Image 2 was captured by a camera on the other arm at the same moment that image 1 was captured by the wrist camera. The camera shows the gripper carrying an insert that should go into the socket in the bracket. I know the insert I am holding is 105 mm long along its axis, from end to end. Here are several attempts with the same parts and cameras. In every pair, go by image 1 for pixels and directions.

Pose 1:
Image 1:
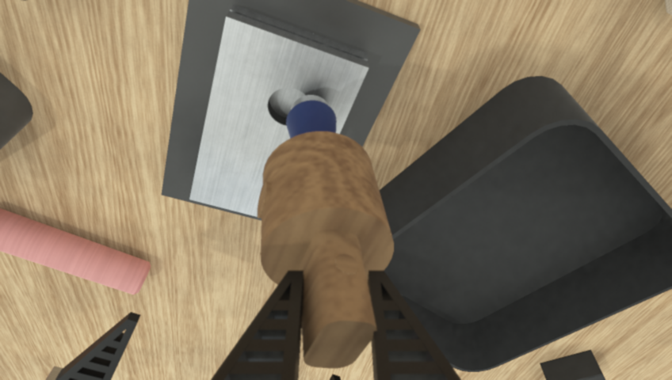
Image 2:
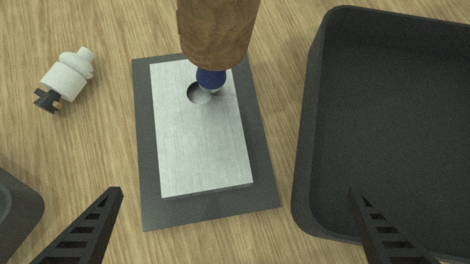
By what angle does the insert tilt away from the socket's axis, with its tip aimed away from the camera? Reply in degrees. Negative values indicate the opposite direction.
0
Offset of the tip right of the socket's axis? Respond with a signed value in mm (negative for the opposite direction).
9
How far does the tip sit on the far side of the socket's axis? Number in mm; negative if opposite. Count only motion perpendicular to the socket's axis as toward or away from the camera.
-2
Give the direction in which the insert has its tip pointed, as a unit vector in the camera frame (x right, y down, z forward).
[-0.11, -0.66, 0.75]

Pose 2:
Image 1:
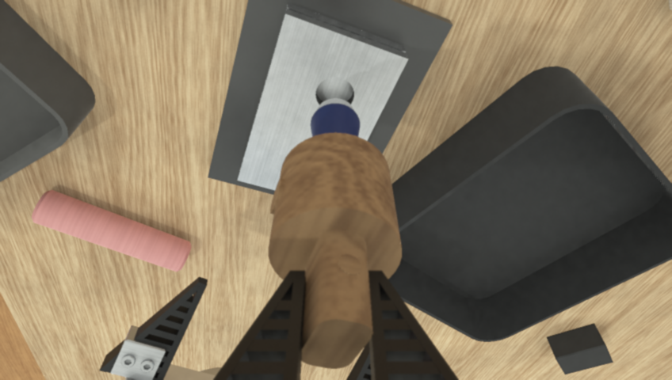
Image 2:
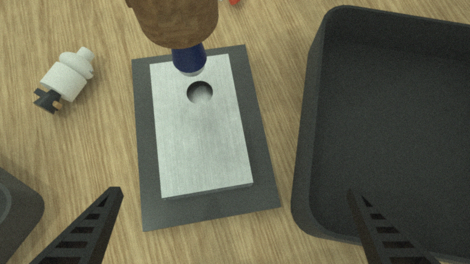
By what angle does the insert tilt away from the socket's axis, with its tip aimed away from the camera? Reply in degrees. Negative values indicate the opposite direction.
1
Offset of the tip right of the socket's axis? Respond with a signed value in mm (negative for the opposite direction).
0
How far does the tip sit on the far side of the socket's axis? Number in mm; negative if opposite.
-5
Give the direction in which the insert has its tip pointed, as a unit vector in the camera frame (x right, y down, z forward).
[0.00, -0.65, 0.76]

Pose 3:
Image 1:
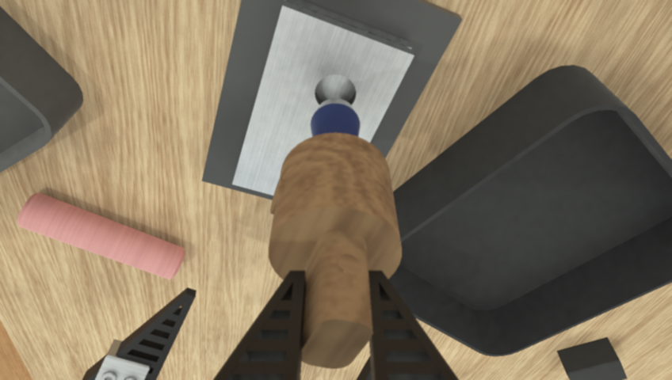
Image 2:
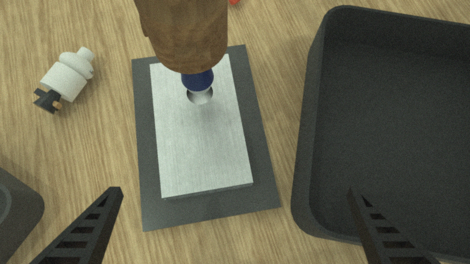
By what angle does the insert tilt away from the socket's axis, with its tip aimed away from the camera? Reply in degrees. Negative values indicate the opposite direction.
0
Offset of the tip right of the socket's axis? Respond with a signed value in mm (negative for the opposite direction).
0
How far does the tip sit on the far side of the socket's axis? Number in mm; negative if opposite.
2
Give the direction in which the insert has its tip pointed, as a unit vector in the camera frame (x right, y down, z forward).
[0.00, -0.65, 0.76]

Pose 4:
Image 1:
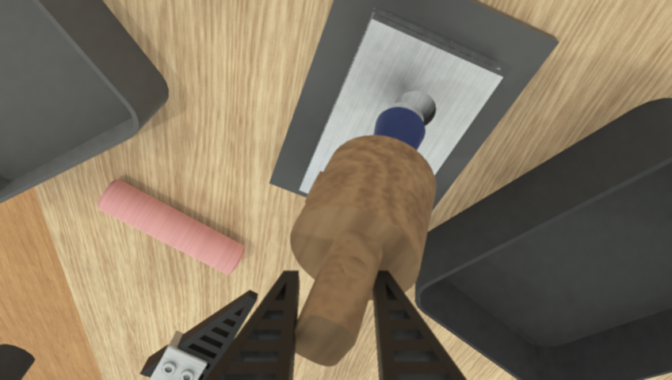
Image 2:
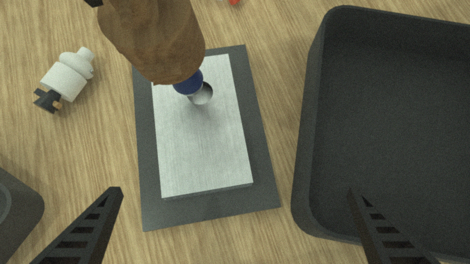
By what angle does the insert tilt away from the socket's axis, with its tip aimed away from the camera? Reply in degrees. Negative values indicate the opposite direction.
0
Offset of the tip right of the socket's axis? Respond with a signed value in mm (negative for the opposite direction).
-4
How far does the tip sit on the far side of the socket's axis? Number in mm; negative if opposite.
-2
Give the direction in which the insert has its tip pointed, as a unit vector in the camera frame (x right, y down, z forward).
[0.30, -0.62, 0.73]
